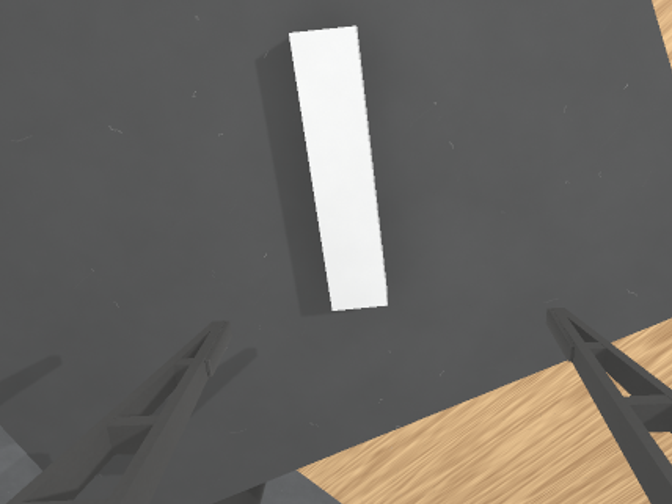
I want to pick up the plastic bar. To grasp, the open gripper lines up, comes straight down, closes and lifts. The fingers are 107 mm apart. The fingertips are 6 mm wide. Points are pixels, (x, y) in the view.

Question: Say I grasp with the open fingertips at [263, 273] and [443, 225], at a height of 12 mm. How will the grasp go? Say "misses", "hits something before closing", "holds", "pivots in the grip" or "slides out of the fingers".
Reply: holds
